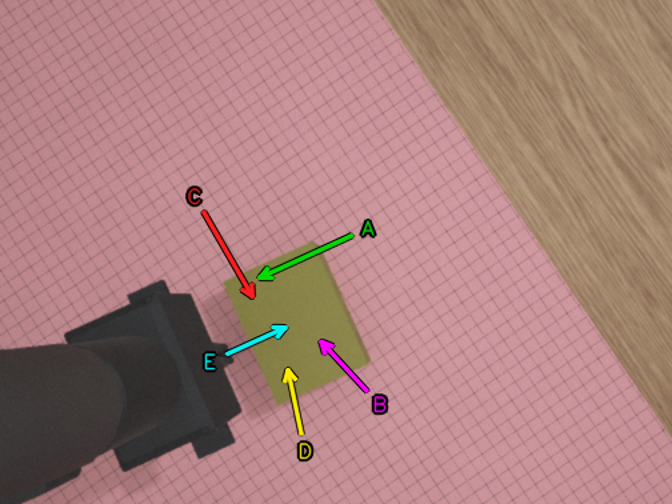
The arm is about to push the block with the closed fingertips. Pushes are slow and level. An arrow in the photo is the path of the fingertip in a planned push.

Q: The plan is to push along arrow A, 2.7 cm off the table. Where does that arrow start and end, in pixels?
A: From (351, 235) to (260, 277)

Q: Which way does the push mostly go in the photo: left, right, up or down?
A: left

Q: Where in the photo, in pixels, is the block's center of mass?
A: (299, 322)

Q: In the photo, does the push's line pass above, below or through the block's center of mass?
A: Above it

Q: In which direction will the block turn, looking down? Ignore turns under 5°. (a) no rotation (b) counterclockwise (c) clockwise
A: b
